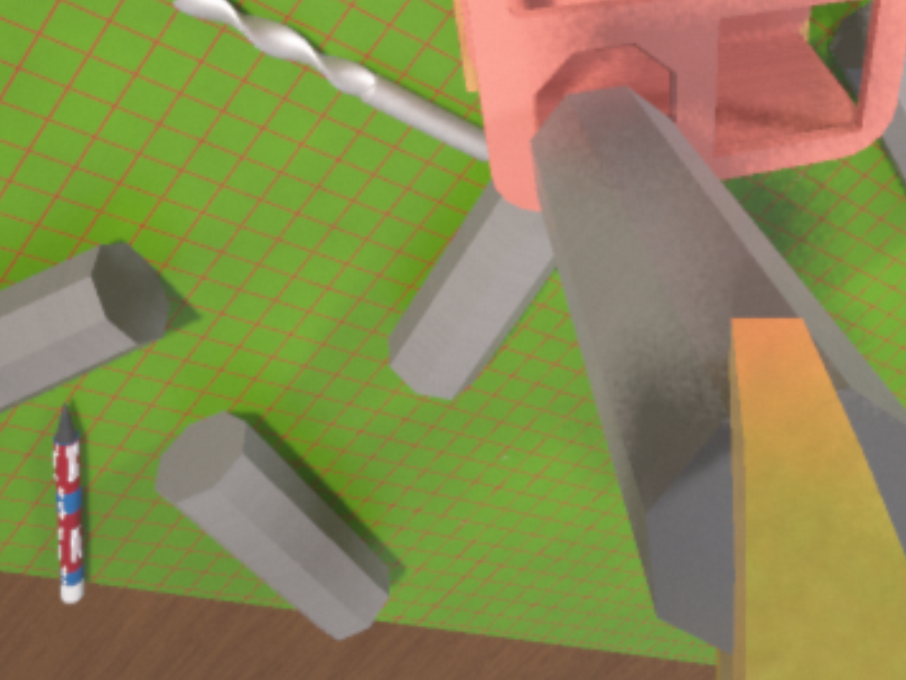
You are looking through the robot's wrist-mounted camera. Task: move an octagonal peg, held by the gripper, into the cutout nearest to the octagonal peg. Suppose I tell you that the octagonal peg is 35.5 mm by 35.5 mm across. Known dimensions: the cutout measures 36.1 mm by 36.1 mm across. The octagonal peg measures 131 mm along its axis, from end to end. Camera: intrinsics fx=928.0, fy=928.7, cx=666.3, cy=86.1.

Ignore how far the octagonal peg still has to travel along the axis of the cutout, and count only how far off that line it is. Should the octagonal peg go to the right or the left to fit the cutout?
It should go to the right.
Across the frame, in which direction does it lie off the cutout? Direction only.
left
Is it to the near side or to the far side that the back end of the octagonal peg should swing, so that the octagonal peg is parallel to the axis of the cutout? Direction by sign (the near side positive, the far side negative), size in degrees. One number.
-18
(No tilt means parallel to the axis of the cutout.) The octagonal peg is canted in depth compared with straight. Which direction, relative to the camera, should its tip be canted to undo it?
Toward the camera
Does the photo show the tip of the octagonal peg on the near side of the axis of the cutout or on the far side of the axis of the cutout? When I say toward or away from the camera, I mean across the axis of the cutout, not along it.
far side
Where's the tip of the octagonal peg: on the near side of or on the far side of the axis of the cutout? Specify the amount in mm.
far side, 3.6 mm
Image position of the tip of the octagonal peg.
(603, 157)
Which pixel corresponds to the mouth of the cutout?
(606, 109)
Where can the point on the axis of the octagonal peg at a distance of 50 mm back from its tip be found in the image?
(647, 240)
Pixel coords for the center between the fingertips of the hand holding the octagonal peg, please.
(753, 452)
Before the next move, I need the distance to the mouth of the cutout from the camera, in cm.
24.2 cm
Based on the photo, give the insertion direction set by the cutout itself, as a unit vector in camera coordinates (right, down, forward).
[-0.27, -0.54, 0.79]
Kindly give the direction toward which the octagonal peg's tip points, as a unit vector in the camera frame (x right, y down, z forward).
[-0.24, -0.26, 0.93]
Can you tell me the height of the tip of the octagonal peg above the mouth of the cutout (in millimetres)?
13.3 mm
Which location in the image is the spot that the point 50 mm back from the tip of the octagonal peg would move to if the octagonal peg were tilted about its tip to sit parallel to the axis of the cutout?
(655, 302)
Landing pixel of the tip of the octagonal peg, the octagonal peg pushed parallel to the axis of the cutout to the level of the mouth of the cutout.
(592, 126)
